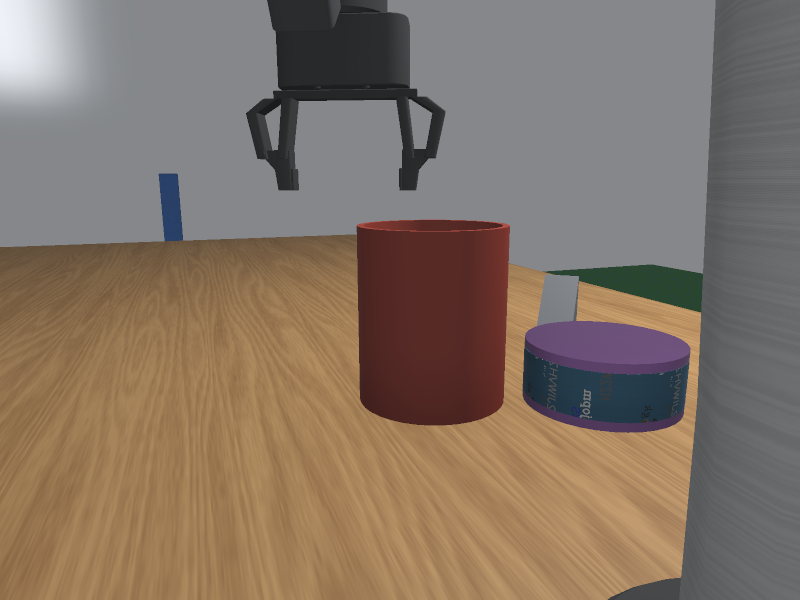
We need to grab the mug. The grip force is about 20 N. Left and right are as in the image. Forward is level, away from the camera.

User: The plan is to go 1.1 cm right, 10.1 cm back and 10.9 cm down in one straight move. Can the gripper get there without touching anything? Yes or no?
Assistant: No
